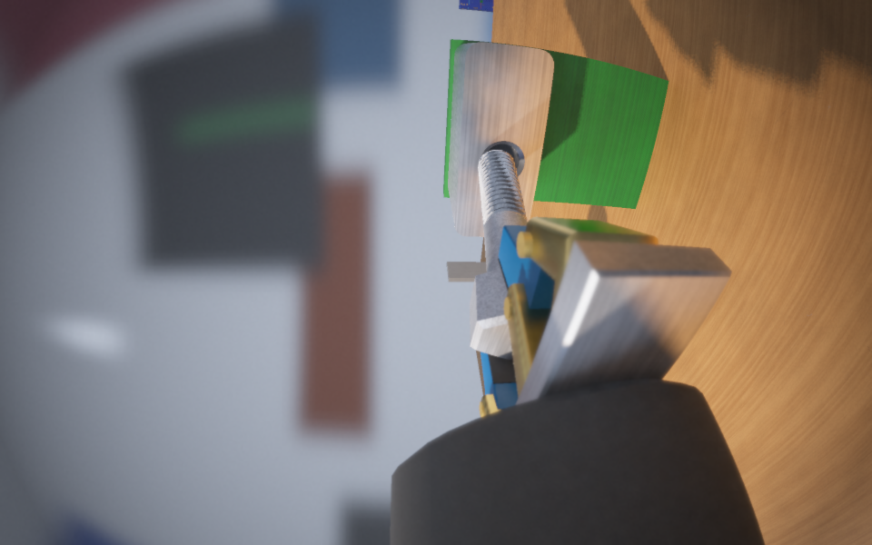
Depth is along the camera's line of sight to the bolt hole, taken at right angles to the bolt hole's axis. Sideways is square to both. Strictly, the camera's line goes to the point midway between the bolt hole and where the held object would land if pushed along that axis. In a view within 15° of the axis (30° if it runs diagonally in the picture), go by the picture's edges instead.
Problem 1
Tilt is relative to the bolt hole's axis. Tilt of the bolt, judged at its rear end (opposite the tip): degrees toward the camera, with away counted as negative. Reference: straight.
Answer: -9°
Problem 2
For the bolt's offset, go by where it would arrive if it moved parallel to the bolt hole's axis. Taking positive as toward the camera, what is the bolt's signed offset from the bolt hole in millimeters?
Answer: +2.2 mm
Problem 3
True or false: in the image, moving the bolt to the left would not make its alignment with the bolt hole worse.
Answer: False
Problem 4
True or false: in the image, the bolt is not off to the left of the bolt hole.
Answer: False
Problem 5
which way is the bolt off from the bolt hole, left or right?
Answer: left
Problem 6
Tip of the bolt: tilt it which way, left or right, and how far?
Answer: 12° to the left
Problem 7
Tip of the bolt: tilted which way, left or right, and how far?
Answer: 12° to the right
